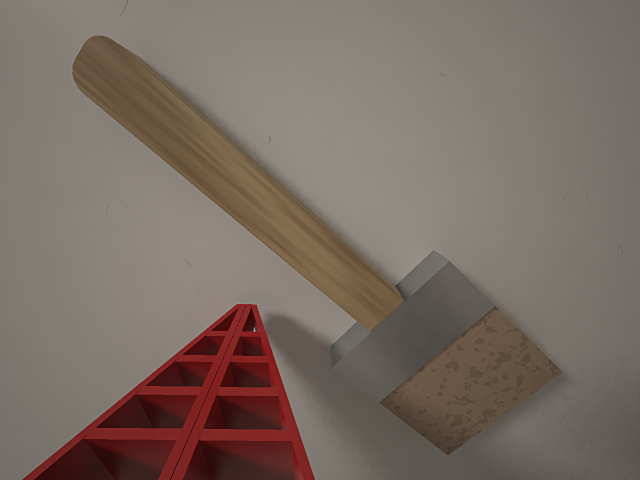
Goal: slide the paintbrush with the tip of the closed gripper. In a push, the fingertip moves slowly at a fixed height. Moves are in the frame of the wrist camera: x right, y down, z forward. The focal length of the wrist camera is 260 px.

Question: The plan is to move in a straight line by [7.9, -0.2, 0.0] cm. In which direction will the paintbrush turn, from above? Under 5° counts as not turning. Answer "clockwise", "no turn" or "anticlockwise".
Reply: no turn

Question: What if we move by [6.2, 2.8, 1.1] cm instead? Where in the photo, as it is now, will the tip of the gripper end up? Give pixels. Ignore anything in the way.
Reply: [396, 371]
